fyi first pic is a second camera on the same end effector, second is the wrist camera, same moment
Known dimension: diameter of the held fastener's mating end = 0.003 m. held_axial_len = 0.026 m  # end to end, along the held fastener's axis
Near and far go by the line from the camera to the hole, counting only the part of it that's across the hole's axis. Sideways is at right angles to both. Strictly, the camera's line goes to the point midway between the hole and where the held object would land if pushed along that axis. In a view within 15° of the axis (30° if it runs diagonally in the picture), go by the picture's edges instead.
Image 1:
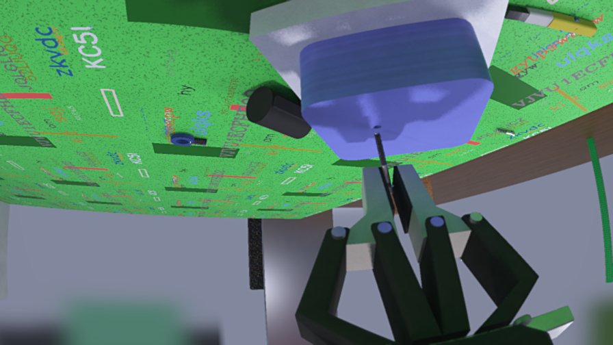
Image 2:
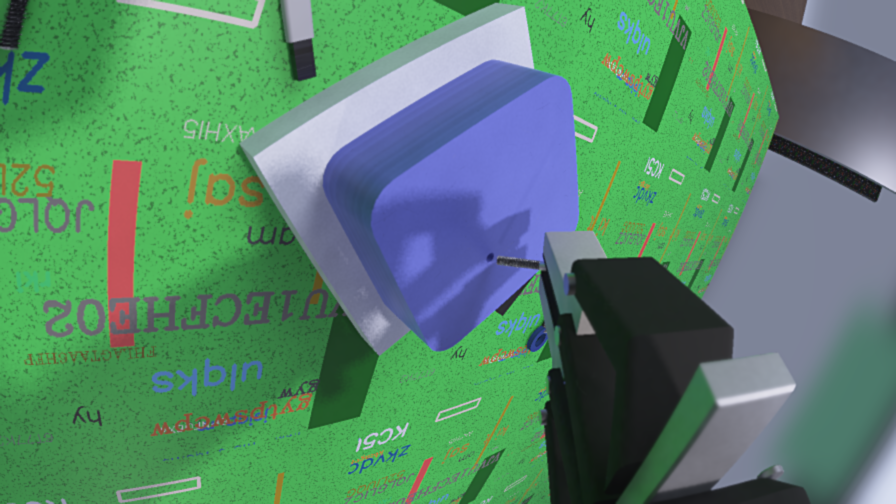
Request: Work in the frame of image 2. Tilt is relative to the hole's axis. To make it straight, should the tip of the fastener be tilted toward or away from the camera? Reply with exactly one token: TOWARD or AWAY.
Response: AWAY
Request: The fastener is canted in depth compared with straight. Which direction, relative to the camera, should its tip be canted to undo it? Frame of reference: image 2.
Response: Away from the camera
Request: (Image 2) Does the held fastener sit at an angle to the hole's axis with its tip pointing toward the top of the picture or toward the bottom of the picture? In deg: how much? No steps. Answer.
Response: down, 24°
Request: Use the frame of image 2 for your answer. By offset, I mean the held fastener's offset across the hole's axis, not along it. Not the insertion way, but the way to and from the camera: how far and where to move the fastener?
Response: 1.2 mm closer to the camera
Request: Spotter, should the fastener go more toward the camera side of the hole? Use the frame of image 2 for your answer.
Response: Yes
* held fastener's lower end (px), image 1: (376, 133)
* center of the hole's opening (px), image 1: (377, 127)
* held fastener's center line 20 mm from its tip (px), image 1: (386, 178)
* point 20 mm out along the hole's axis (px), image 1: (382, 173)
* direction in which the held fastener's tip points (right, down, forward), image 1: [-0.25, -0.96, -0.14]
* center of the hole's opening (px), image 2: (490, 257)
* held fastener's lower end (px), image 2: (497, 260)
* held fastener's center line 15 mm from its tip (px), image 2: (543, 265)
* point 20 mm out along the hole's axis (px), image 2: (537, 289)
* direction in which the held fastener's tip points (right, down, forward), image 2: [-0.87, -0.11, 0.48]
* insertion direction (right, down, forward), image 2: [-0.63, -0.45, 0.63]
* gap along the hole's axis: 2.2 mm
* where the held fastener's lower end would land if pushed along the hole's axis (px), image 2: (493, 256)
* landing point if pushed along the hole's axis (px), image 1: (376, 128)
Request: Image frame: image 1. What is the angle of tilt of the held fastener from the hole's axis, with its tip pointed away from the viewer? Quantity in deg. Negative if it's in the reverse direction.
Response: -25
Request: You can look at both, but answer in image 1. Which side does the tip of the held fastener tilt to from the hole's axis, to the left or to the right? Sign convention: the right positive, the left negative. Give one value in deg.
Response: -6
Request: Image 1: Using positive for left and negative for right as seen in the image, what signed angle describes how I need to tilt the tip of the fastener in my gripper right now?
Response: -6°
